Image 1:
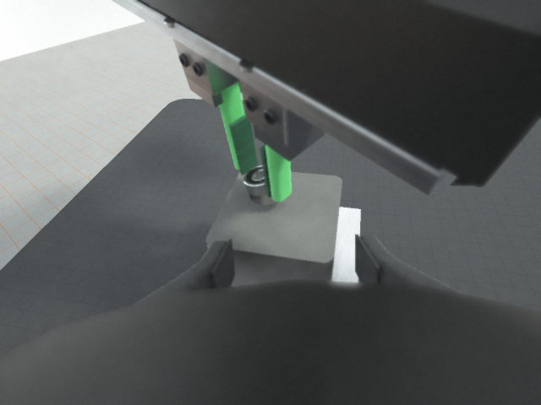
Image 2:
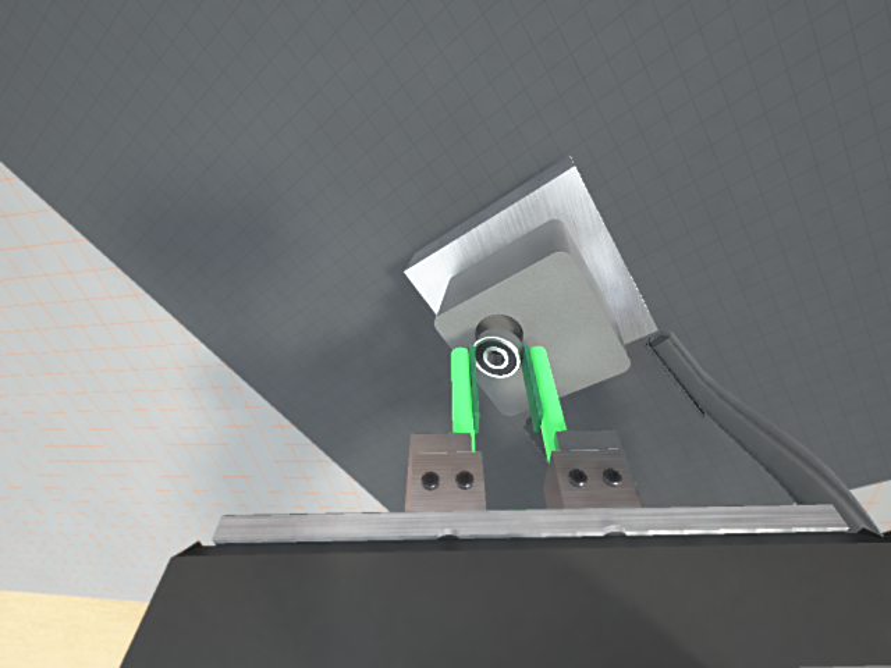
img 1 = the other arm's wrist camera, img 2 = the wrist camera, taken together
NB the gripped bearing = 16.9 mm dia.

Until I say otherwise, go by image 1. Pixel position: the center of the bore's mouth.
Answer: (267, 192)
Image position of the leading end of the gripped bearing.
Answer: (264, 184)
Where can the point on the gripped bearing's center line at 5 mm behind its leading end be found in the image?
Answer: (261, 175)
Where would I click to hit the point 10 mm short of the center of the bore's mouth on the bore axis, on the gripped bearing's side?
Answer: (265, 176)
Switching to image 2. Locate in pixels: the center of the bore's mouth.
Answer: (499, 335)
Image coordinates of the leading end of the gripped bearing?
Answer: (499, 349)
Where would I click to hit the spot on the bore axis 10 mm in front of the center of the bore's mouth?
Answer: (497, 351)
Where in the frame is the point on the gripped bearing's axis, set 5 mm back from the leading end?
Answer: (496, 357)
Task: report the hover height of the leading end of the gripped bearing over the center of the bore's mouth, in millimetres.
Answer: 6 mm
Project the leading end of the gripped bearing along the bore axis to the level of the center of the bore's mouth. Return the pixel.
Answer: (500, 339)
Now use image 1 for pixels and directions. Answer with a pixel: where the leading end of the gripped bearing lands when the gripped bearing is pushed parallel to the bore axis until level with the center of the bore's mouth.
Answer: (265, 194)
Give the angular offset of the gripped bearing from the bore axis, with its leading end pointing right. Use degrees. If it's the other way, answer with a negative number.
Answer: 9
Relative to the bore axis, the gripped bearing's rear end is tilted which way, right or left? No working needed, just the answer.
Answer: left
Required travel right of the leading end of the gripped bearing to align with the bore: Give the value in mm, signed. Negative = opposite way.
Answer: 1
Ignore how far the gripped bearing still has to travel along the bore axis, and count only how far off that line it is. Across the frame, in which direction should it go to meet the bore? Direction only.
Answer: right
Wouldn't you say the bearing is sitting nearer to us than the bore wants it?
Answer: Yes
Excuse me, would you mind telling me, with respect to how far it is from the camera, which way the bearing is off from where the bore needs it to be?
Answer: Too near the camera
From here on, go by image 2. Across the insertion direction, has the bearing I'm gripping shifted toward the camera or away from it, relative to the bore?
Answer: It has shifted away from the camera.
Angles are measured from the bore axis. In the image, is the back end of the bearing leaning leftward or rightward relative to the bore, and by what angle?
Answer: Leftward, 11°
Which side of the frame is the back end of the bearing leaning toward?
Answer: Left
